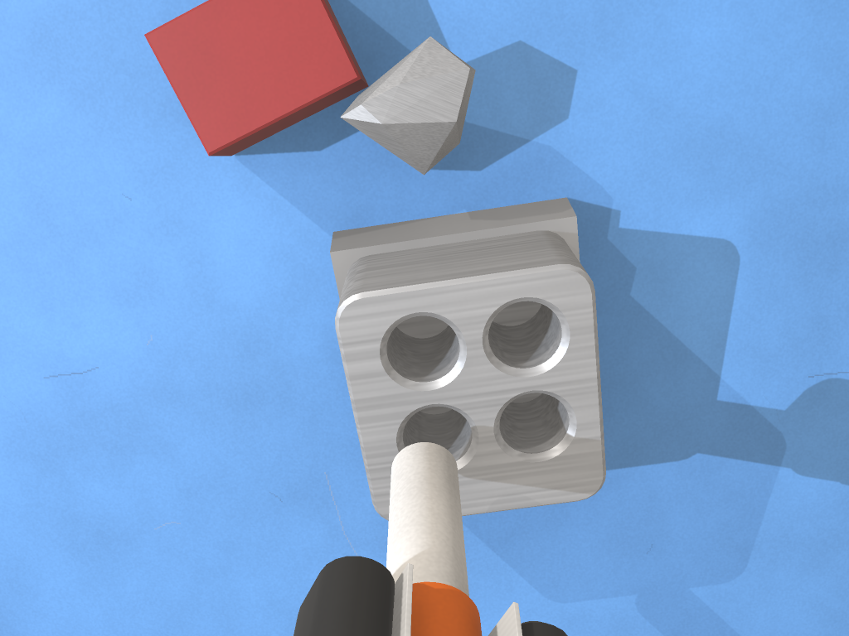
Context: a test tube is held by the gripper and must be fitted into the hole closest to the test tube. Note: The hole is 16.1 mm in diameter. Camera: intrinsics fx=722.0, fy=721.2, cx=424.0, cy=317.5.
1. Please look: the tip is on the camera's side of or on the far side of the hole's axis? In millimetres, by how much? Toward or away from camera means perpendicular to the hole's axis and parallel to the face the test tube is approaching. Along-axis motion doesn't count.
Far side, 1.4 mm
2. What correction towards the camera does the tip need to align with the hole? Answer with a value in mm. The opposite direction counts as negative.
1.4
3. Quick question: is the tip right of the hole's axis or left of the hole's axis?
Left
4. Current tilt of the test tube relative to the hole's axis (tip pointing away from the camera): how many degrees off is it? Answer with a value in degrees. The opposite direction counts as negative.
-0.6
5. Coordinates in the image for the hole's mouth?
(437, 440)
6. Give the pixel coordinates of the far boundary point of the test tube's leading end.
(425, 492)
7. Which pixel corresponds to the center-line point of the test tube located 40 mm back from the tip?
(427, 605)
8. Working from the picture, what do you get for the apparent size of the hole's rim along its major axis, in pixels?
70 px
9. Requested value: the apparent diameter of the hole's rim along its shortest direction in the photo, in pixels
60 px
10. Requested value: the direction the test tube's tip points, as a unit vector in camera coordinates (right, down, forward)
[-0.01, -0.39, 0.92]
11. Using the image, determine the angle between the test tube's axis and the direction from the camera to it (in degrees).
34.7°
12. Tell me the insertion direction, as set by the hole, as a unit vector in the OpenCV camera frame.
[-0.01, -0.38, 0.92]
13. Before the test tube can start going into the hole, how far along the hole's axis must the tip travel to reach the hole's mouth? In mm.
8.7 mm
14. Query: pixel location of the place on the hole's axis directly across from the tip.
(438, 461)
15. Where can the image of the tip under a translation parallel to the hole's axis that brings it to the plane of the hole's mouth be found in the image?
(423, 446)
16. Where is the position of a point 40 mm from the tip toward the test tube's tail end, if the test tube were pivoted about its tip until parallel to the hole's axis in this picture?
(427, 603)
